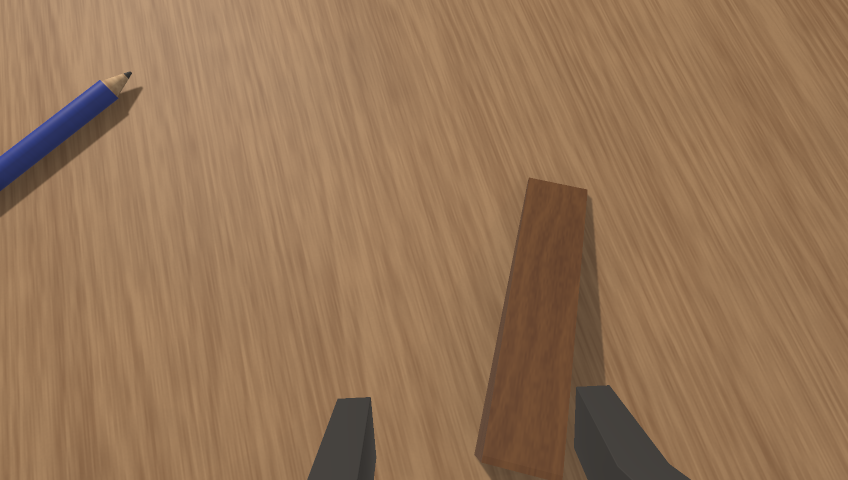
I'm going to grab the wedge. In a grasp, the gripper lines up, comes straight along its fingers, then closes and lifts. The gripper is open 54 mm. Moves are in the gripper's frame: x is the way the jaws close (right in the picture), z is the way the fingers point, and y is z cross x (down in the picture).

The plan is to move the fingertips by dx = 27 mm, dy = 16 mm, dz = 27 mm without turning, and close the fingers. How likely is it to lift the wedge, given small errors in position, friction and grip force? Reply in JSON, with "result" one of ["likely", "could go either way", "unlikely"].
{"result": "likely"}

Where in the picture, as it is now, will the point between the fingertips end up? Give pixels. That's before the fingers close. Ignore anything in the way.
[549, 410]
